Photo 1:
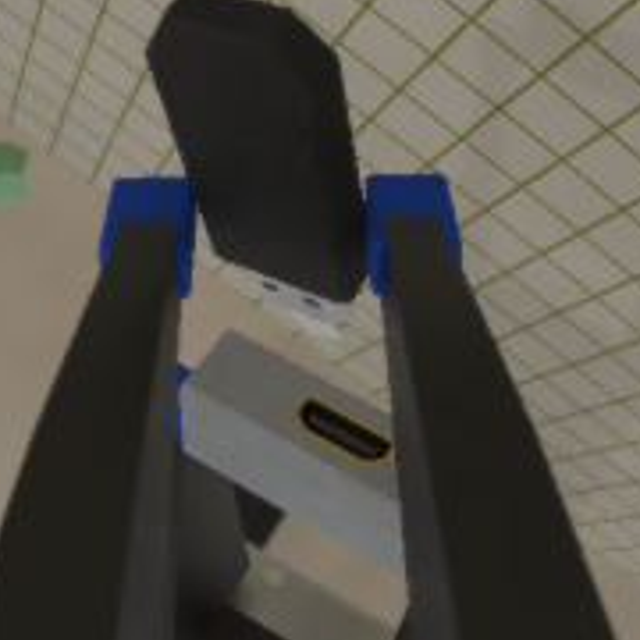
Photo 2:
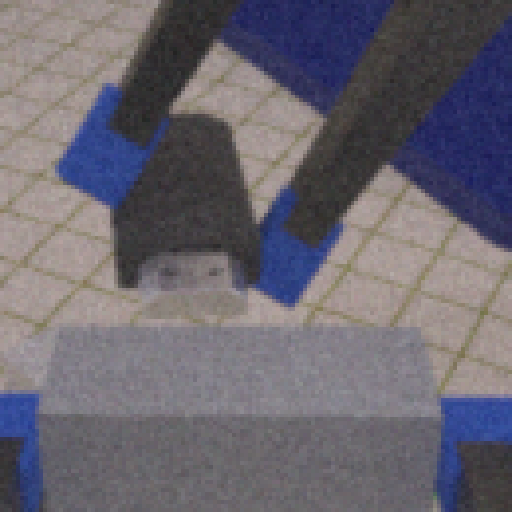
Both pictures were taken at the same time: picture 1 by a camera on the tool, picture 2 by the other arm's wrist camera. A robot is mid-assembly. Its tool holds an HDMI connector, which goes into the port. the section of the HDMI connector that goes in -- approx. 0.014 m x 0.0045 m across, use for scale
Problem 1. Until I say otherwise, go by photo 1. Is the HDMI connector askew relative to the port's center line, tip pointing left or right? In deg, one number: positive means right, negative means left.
11
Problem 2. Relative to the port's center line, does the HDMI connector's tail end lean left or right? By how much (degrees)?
Left, 11°
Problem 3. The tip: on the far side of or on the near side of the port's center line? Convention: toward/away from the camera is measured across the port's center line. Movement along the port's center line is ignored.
Far side
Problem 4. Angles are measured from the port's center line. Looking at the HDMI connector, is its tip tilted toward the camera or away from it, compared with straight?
away
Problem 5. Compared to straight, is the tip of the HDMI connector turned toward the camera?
No
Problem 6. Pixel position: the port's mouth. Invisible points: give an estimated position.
[342, 432]
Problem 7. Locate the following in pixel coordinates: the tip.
[303, 299]
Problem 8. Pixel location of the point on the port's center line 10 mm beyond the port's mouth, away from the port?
[348, 395]
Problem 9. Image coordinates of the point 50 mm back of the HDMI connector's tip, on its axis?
[229, 17]
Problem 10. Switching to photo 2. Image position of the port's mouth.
[271, 369]
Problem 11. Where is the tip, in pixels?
[196, 304]
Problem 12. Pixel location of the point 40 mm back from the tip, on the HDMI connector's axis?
[170, 156]
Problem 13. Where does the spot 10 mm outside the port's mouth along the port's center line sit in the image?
[270, 327]
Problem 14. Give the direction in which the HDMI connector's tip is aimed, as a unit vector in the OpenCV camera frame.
[0.13, 0.68, -0.72]
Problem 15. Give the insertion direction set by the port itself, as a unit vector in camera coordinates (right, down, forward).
[-0.01, 0.58, -0.82]
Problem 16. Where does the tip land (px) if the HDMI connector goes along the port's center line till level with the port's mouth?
[190, 389]
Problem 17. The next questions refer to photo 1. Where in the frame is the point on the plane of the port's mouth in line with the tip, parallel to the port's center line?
[297, 387]
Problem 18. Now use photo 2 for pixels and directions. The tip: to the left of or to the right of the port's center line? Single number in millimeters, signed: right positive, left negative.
-9.5
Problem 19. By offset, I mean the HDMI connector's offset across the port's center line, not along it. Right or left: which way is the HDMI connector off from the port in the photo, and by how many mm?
Left, 9.5 mm
